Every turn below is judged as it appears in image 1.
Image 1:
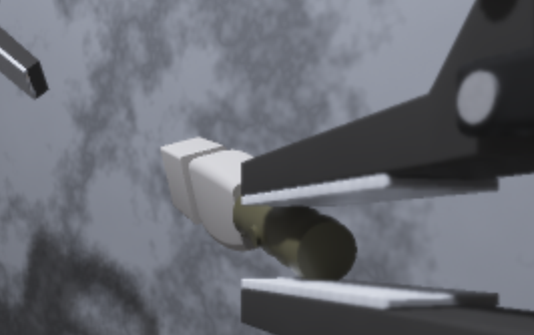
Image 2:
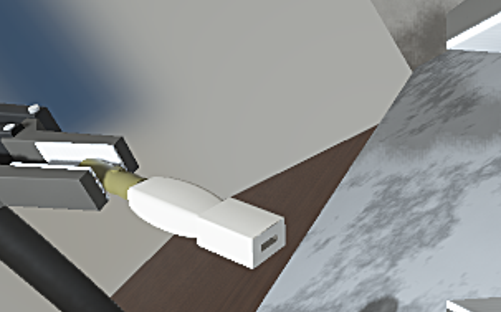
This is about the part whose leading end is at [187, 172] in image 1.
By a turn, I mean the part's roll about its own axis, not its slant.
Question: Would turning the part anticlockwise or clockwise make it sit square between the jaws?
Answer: Clockwise
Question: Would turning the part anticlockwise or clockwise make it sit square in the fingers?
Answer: Clockwise
